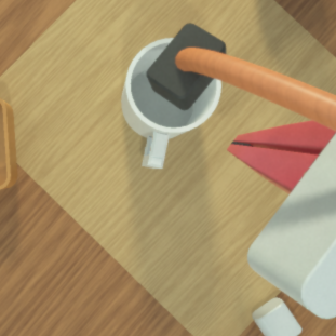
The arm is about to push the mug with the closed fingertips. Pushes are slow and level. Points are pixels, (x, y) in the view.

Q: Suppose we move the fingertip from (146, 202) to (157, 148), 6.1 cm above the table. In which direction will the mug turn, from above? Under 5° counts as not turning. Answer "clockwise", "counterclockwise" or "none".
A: none
